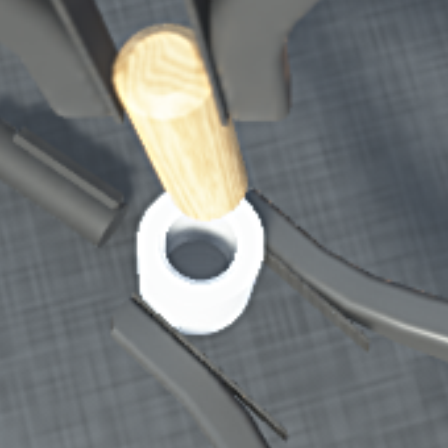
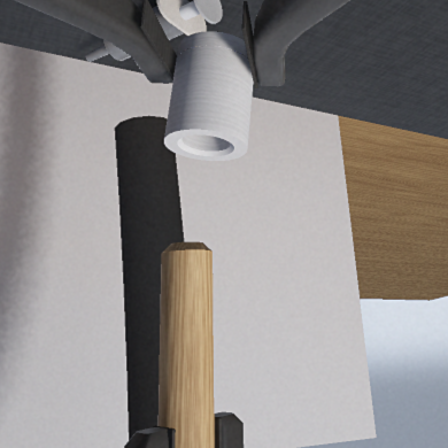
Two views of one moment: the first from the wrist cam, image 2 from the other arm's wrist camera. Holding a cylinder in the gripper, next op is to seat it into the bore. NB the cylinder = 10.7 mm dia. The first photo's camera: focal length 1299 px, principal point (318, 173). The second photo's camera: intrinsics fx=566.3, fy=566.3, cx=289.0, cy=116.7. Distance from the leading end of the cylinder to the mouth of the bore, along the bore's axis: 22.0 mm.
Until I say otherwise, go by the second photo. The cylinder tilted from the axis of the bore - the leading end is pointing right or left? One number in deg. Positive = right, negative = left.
-6.8

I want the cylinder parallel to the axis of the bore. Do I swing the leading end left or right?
right

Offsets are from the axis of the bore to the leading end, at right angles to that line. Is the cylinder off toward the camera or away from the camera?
away from the camera

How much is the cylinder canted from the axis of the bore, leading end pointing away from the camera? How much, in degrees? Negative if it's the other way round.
-5.4

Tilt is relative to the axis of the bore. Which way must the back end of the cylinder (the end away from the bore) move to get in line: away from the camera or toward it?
Toward it
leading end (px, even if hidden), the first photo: (208, 186)
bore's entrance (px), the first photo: (201, 243)
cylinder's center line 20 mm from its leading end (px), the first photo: (190, 137)
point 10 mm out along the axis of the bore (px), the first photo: (203, 225)
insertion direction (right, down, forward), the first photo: [-0.12, 0.30, 0.95]
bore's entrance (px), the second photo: (206, 146)
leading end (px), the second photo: (187, 243)
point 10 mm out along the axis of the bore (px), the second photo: (201, 188)
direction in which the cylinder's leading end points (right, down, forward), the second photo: [-0.05, -0.95, 0.32]
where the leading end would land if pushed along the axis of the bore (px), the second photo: (199, 148)
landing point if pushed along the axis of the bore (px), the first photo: (202, 228)

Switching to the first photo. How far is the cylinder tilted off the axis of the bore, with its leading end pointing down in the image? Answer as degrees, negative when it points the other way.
0.2

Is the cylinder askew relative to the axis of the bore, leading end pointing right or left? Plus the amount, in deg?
8.7 deg right

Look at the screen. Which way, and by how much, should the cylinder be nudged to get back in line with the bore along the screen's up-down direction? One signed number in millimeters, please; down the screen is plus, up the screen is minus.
+2 mm

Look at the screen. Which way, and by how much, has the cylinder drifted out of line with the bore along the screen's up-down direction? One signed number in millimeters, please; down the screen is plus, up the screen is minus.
-2 mm
